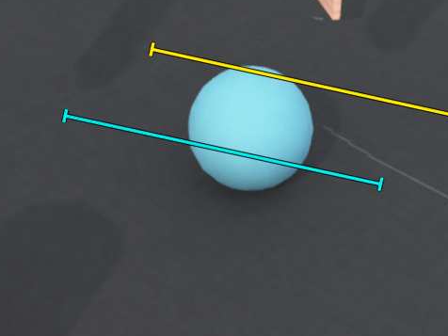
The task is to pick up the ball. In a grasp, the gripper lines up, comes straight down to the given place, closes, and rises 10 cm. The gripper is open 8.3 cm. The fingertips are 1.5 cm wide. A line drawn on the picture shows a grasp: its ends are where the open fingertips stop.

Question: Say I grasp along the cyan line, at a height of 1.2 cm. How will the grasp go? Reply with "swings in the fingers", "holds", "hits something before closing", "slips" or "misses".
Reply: holds
